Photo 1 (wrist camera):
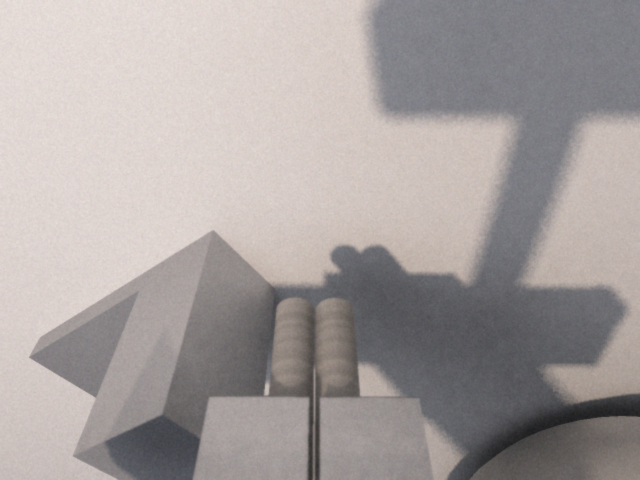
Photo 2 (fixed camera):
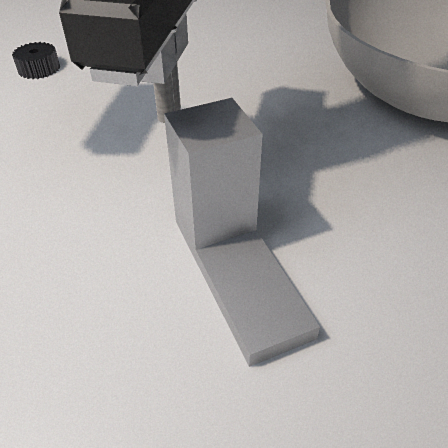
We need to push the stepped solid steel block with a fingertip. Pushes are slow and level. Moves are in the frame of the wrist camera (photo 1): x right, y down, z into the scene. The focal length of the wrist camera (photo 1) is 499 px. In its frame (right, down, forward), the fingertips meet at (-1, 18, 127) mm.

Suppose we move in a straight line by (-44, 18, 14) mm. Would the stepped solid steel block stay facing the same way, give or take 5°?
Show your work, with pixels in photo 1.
The push goes from (315, 310) to (157, 366).
In photo 1, it goes mostly left.
The center of mass is at (174, 351). Projected to the push's height, it's at (159, 401).
The push's line passes above the center of mass.
Pushing left, above the center of mass, turns it counterclockwise.
Answer: No

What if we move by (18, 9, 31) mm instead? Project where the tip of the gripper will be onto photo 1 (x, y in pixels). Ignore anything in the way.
(372, 324)

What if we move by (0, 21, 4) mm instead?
(315, 387)

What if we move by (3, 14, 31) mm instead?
(326, 341)

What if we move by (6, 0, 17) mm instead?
(335, 303)
